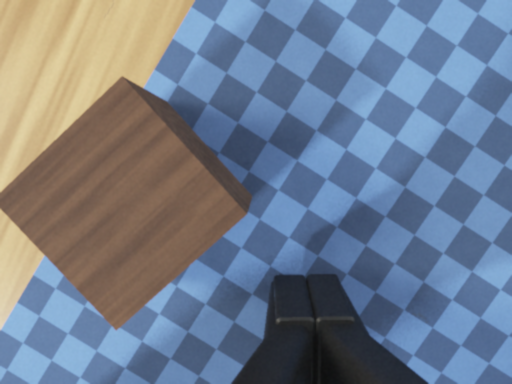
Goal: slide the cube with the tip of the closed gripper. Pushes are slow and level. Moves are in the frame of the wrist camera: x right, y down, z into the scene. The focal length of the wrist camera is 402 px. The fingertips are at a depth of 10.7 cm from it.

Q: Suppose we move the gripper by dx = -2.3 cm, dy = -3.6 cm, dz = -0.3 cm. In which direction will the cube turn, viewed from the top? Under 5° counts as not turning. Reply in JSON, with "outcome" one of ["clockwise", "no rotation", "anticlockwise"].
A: {"outcome": "anticlockwise"}

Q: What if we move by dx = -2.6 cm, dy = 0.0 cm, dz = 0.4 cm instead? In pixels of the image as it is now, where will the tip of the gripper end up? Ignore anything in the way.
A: (207, 314)
